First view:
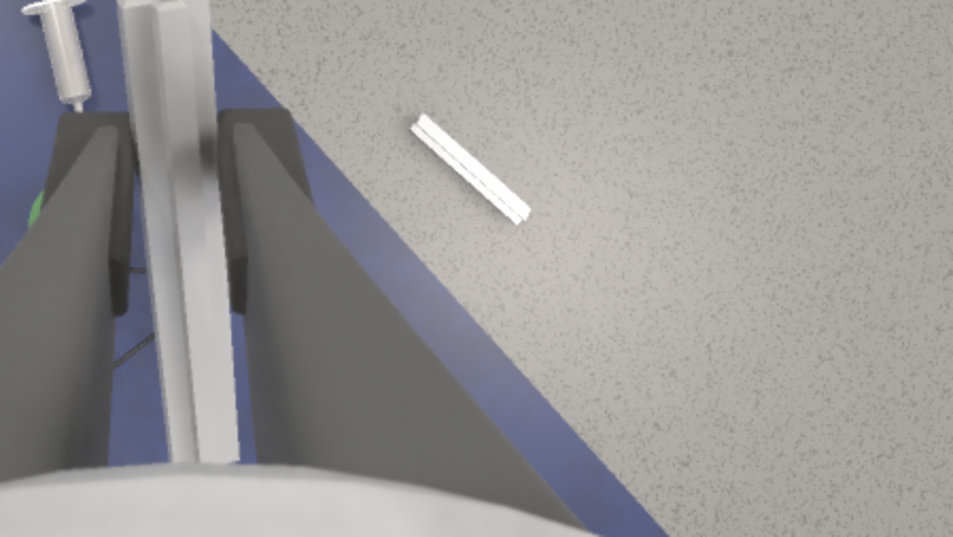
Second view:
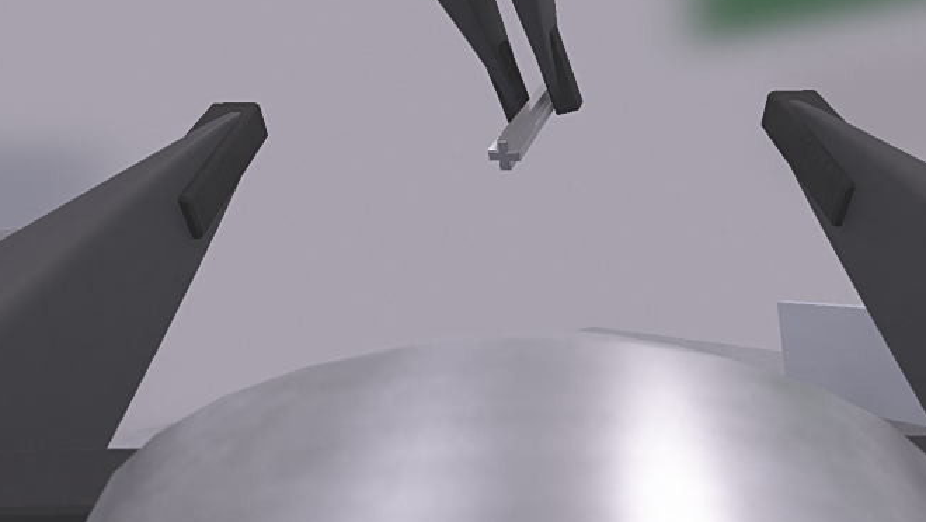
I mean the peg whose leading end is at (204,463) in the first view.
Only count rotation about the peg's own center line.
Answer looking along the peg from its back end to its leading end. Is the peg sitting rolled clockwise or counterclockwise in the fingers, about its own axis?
counterclockwise
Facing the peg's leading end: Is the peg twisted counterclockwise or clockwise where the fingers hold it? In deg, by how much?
14 deg clockwise
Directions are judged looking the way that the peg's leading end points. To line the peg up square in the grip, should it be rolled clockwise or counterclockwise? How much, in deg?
14 deg clockwise
